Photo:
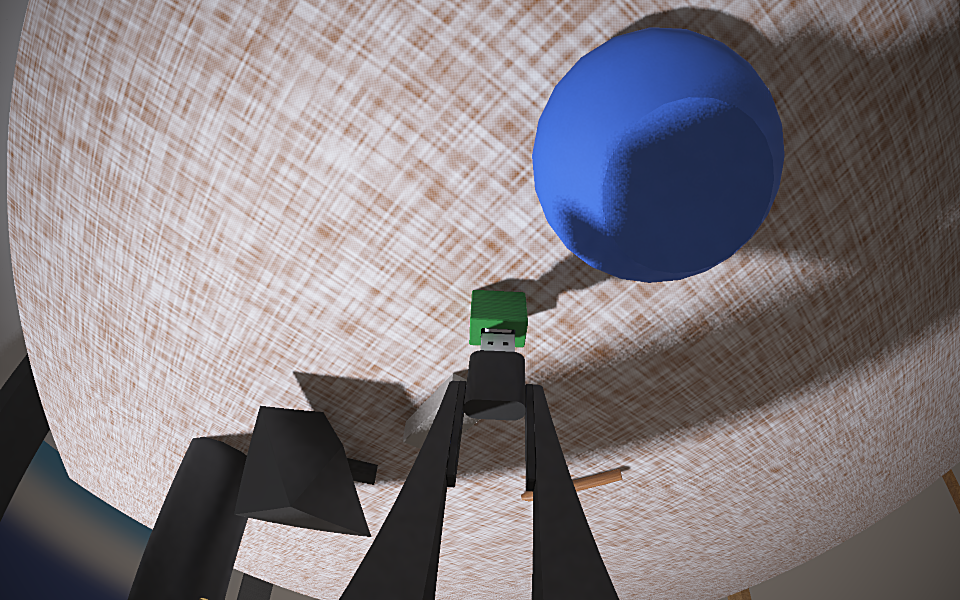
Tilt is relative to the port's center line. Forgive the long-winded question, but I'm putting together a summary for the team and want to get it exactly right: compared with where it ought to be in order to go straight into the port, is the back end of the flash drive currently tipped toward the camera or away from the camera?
Toward

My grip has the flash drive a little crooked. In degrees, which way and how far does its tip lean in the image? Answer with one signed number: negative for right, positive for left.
-2°

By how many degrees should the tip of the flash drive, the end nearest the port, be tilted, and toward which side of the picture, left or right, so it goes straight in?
2° to the left

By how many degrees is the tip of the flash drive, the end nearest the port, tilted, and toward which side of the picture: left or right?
2° to the right
